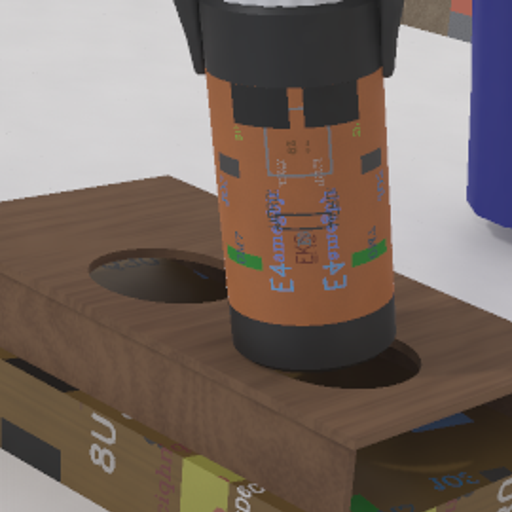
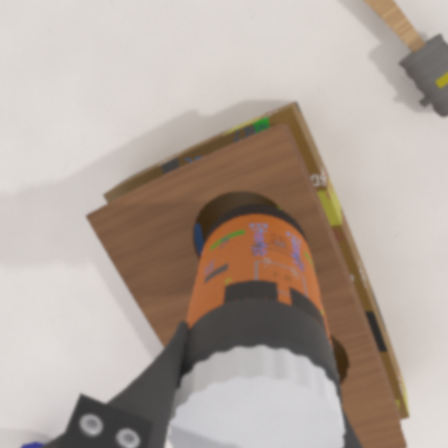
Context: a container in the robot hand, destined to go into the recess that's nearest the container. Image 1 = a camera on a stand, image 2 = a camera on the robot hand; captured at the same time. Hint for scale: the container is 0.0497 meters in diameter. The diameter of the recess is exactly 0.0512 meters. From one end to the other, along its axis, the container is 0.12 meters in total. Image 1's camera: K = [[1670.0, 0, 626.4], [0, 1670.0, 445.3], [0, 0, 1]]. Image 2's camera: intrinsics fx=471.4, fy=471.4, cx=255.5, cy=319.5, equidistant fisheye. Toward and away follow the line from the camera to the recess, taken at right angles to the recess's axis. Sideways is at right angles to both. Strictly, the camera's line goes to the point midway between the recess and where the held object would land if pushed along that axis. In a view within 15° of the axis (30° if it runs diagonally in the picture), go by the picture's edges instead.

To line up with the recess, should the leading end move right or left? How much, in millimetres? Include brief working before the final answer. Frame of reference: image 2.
Leading end at (256, 251), recess at (243, 241)
Gap along the axis ≈ 3.8 mm
Pushed straight in, it lands at (257, 248)
Its miss has a component of 15.7 px right
Scale that way ≈ 2.07 px/mm
Offset = 15.7 / 2.07 = 7.6 mm
So: left, 7.6 mm

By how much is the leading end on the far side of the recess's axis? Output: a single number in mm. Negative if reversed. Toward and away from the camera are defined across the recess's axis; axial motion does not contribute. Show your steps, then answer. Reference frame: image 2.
Image 2: leading end at (256, 251), recess at (243, 241)
Image 1: leading end at (315, 340), recess at (339, 354)
Let g be the gap along the axis, d the offset away from image 2's camera, and s the offset to the right in image 2
s ≈ 7.6 mm
In image 2 it looks 1.7 mm out along the axis: 0.42 g + 0.91 d - 0.04 s = 1.7
In image 1 it looks 3.6 mm out along the axis: 0.92 g + 0.38 d - 0.01 s = 3.6
Solving: g = 3.8 mm, d = 0.4 mm
So: 0.4

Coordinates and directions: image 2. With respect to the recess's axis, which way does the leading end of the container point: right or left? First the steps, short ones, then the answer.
Leading end at (256, 251)
50 mm back along its center line: (256, 305)
If it were straight, that would be at (235, 303)
The difference has a component of 19.7 px right
At about 2.59 px/mm, that's 19.7 / 2.59 = 7.6 mm
Its rear end leans asin(7.6 / 50) = 9° that way, so its leading end points left
So: left

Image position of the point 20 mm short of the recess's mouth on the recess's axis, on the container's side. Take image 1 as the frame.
(345, 294)

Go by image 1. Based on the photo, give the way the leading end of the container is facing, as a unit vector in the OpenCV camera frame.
[-0.02, 0.88, 0.48]

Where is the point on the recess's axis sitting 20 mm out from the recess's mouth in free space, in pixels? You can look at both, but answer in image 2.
(235, 258)

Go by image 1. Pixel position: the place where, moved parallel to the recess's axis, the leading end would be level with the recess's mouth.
(314, 351)

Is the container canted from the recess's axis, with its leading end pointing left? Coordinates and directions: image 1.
no
